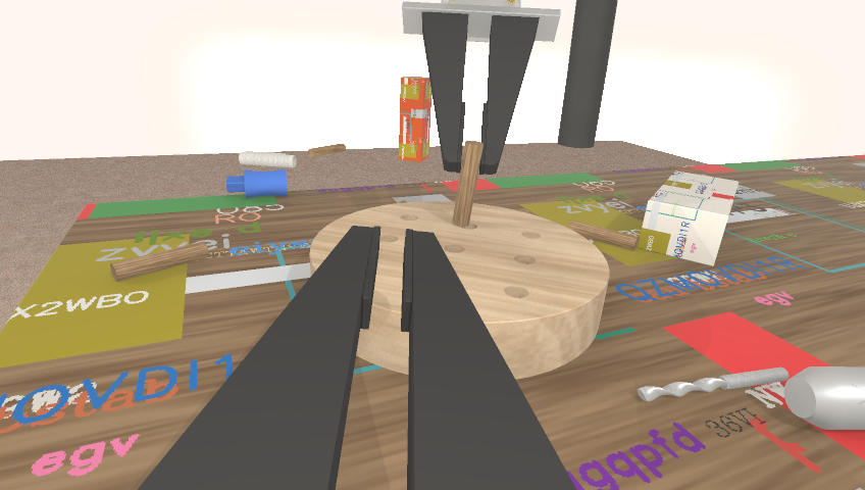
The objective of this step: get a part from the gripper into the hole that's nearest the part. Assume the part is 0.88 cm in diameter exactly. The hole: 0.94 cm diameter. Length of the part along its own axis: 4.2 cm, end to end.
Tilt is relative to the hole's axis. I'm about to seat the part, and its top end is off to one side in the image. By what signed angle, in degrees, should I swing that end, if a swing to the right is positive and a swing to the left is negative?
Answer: -5°
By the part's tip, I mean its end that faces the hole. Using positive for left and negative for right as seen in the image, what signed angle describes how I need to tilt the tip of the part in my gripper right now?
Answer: -5°
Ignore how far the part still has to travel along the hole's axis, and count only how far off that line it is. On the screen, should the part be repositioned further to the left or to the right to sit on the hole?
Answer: It should be repositioned further to the right.
